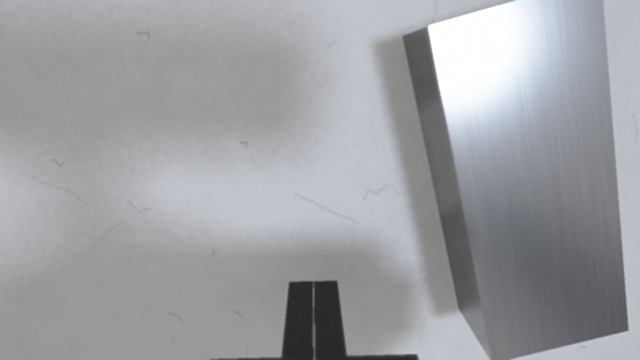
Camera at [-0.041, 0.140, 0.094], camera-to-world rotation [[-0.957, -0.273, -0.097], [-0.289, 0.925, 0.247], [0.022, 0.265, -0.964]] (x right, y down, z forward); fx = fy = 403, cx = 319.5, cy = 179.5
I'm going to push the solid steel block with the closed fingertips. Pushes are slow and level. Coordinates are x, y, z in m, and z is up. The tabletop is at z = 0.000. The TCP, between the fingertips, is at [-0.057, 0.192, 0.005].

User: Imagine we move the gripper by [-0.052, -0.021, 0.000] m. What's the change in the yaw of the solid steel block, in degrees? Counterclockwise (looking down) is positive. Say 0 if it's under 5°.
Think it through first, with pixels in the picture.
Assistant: The push goes from [313, 296] to [538, 275].
In the picture, it goes mostly right.
The center of mass is at [513, 181]. Projected to the push's height, it's at [503, 175].
The push's line passes below the center of mass.
Pushing right, below the center of mass, turns it counterclockwise.
Answer: 32
